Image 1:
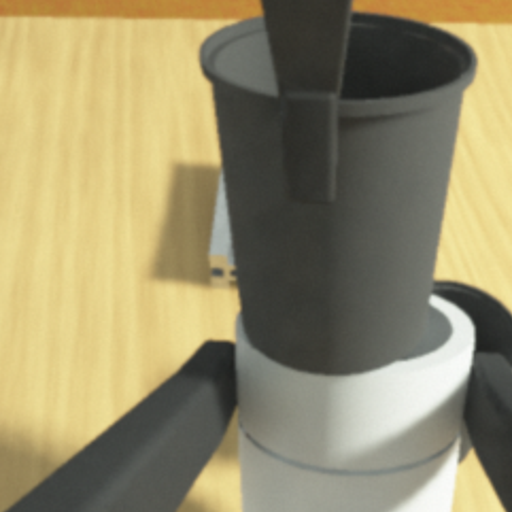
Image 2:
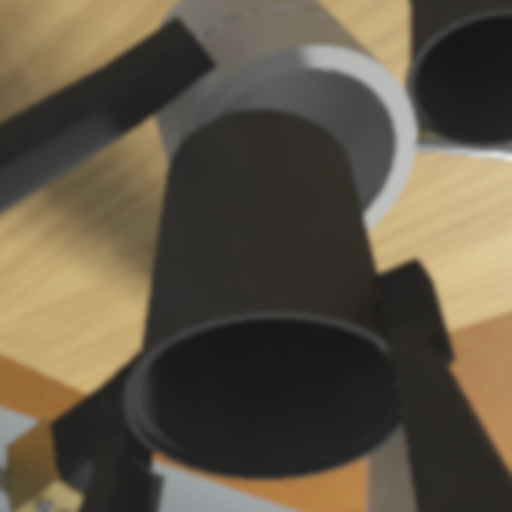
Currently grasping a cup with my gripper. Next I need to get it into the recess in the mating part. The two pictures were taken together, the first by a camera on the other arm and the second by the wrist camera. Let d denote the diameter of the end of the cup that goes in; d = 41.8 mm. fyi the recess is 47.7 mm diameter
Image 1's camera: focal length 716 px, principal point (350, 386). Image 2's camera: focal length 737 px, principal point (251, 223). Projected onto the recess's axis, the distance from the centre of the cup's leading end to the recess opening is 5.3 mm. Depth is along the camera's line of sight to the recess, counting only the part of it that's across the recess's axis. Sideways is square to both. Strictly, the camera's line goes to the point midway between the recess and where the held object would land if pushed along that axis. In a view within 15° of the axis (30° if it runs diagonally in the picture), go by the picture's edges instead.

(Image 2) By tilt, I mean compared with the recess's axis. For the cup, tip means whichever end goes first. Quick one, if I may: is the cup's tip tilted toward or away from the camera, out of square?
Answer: Toward
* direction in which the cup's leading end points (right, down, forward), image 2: [-0.02, -0.67, 0.74]
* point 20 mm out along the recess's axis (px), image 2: (327, 213)
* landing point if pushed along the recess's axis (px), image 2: (253, 176)
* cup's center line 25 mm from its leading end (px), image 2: (263, 268)
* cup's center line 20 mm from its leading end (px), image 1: (335, 237)
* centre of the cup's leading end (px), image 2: (259, 188)
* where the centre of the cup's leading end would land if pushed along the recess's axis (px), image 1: (333, 336)
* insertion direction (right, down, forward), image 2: [-0.24, -0.56, 0.80]
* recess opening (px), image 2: (299, 165)
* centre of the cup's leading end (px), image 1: (334, 314)
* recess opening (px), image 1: (354, 320)
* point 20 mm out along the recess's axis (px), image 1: (358, 240)

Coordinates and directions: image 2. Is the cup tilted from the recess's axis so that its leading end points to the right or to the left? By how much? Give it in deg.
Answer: 14° right

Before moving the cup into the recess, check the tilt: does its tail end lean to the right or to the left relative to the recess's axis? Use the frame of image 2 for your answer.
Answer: left
